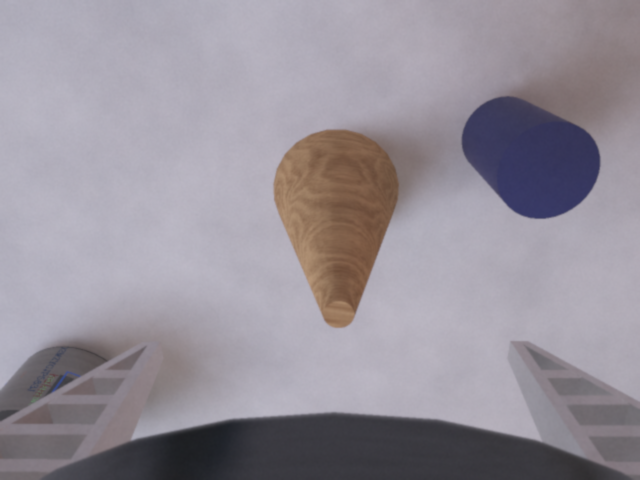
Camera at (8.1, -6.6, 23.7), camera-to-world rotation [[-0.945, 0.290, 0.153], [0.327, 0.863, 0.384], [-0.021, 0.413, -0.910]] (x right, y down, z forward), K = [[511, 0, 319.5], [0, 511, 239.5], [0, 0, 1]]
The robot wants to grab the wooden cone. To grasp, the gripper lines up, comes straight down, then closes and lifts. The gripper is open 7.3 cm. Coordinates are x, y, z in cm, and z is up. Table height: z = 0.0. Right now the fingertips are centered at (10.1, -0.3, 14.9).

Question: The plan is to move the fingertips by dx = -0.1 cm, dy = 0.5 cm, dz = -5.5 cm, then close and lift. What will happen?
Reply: The fingers miss it, and close on air.

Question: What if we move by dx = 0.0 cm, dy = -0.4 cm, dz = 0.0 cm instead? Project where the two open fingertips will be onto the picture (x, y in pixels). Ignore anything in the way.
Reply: (154, 336) and (505, 335)

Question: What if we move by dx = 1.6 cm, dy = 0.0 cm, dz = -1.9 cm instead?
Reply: (127, 321) and (419, 320)

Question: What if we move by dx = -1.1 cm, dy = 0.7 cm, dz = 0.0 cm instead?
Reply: (221, 361) and (564, 361)

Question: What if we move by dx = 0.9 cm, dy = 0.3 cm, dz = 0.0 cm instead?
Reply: (130, 371) and (469, 370)
